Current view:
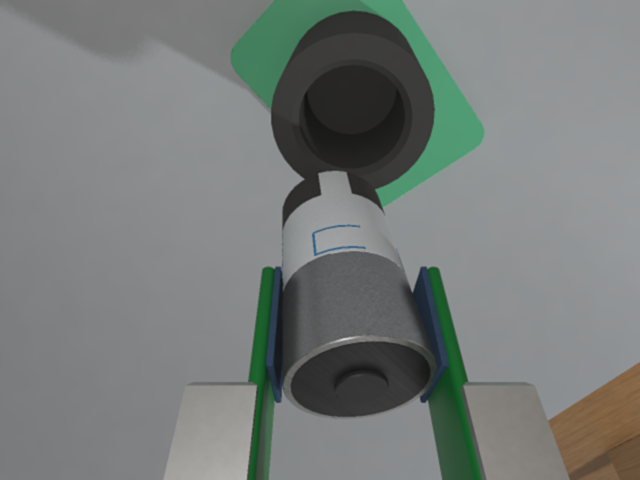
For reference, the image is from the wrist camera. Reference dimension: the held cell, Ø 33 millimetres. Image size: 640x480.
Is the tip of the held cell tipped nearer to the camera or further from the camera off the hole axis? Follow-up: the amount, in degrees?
nearer, 1°
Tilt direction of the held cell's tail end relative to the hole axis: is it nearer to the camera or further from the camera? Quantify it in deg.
further, 1°
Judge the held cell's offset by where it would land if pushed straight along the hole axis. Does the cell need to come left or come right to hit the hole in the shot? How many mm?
Right, 4.9 mm
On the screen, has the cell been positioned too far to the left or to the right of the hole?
It has been positioned too far to the left.
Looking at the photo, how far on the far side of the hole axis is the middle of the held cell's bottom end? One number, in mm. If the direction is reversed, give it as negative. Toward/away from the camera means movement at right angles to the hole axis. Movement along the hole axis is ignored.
26.6
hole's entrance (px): (351, 123)
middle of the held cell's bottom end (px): (331, 214)
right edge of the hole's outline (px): (405, 125)
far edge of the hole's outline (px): (348, 171)
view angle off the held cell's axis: 37°
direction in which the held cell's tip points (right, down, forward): [-0.08, -0.64, 0.76]
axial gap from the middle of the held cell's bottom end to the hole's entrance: 11.5 mm
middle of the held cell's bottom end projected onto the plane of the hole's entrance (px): (332, 195)
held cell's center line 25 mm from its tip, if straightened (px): (327, 264)
